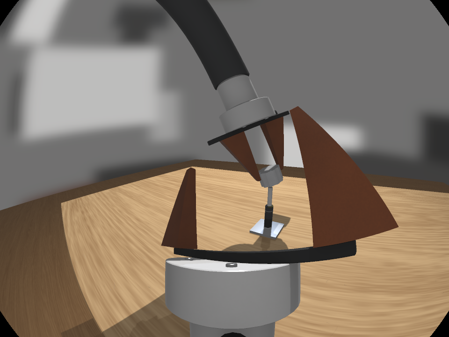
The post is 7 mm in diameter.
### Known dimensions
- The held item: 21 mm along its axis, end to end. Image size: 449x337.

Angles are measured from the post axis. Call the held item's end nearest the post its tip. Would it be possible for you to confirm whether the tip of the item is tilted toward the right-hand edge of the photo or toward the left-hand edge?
It is tilted toward the right-hand edge.
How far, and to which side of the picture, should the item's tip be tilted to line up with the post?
20° to the left
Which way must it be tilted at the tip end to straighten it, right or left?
left
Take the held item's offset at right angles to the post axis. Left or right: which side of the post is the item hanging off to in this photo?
right
